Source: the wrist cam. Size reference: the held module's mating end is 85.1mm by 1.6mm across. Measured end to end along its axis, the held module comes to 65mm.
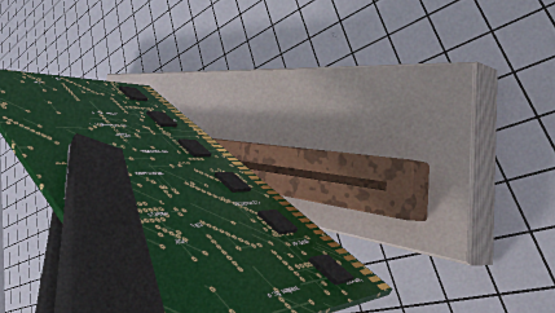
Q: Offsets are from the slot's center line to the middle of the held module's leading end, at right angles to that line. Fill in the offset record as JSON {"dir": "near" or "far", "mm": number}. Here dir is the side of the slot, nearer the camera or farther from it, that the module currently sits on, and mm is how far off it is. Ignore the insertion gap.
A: {"dir": "near", "mm": 10}

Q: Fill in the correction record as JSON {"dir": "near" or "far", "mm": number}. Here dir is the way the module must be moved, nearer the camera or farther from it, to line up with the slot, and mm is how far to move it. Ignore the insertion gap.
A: {"dir": "far", "mm": 10}

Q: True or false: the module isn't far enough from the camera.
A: True

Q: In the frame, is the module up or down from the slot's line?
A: It's down from the line in the frame.

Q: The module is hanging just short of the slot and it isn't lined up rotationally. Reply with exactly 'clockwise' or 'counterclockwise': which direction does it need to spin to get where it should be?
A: counterclockwise

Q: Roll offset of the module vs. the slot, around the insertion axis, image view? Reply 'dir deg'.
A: cw 29

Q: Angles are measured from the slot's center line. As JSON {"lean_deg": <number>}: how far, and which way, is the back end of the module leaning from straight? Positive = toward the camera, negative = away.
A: {"lean_deg": 4}

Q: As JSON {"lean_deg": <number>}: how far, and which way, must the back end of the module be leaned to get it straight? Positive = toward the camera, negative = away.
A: {"lean_deg": -4}

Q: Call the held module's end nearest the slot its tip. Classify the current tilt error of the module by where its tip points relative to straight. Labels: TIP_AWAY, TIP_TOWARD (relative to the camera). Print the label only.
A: TIP_AWAY

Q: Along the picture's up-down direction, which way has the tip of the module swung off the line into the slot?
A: Upward

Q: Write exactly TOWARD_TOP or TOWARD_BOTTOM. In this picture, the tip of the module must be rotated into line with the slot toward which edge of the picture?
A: TOWARD_BOTTOM
